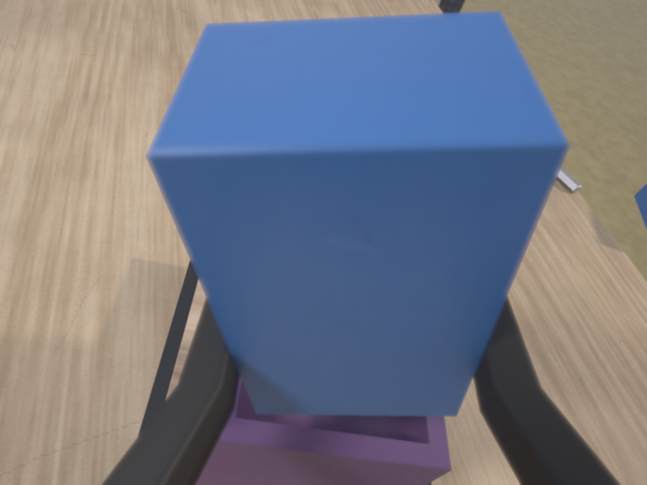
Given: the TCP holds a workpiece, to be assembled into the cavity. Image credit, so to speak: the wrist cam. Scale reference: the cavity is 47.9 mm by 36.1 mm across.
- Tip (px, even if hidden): [354, 351]
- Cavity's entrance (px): [337, 361]
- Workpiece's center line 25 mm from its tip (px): [353, 288]
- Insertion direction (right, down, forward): [-0.26, 0.63, 0.73]
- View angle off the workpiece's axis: 28°
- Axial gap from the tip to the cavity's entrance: 15.5 mm
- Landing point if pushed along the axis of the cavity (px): [335, 379]
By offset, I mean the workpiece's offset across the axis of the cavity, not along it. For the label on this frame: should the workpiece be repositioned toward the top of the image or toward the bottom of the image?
Top
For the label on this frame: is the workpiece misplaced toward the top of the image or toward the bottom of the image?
Bottom
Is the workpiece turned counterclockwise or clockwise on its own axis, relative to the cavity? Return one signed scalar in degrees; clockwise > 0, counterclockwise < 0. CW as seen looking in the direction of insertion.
0
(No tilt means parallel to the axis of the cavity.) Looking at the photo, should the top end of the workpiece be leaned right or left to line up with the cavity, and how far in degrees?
Right, 18°
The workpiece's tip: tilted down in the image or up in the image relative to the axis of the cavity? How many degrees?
1° down
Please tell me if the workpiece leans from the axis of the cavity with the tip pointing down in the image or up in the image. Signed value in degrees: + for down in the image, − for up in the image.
1
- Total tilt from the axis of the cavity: 18°
